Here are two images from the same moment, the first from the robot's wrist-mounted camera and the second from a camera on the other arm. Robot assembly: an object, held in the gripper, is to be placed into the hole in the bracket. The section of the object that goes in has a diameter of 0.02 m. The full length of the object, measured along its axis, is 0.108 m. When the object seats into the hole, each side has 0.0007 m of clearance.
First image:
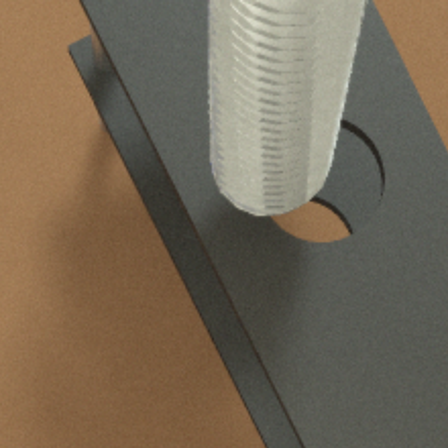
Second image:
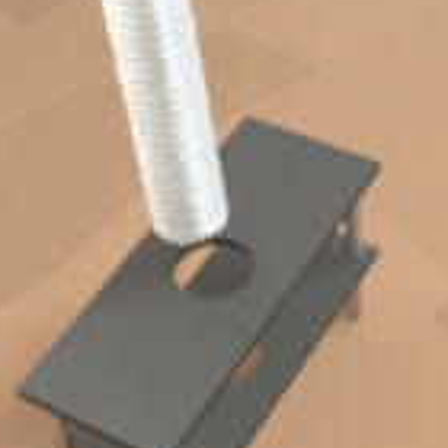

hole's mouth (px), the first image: [321, 178]
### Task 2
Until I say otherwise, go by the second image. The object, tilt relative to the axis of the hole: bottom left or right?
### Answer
right
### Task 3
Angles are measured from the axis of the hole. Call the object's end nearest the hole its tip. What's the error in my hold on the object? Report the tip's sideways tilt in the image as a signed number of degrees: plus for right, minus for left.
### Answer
3°
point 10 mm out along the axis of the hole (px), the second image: [211, 240]
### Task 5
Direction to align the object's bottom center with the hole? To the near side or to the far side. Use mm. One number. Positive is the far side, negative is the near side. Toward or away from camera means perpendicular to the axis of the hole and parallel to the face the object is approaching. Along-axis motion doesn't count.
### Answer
-8.3
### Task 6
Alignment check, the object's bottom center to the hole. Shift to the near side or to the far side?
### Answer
near side
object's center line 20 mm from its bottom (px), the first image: [275, 107]
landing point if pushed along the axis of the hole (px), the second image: [193, 246]
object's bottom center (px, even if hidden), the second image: [190, 218]
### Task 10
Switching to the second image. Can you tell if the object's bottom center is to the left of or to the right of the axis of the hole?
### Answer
left
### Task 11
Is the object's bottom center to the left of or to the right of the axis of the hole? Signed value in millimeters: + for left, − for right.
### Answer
4.7
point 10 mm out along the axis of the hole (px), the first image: [328, 154]
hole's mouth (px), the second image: [214, 267]
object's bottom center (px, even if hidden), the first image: [270, 156]
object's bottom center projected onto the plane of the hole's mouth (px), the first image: [265, 181]
